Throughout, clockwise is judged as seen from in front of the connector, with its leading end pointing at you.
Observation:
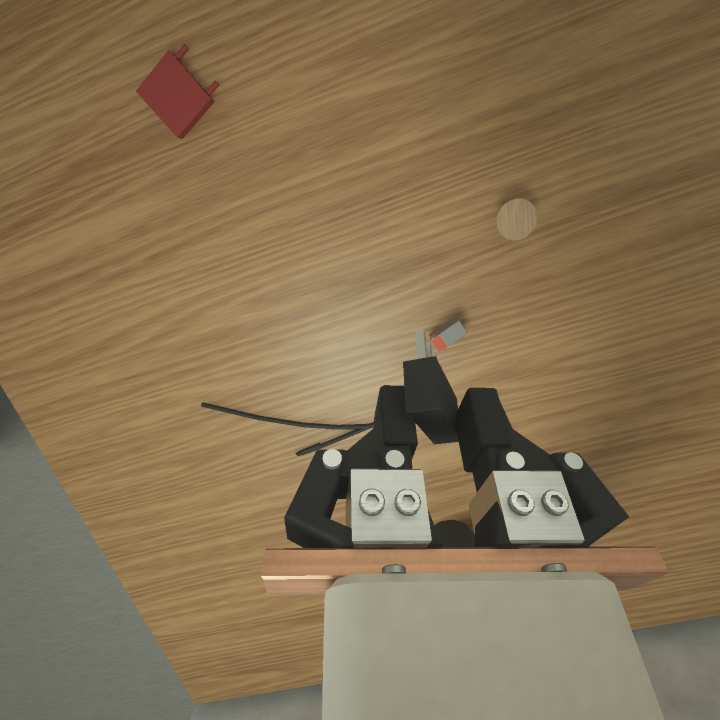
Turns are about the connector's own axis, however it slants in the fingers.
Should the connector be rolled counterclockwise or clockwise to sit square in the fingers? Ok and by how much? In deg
Counterclockwise, 26°

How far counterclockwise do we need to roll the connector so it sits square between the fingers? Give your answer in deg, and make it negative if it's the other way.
26
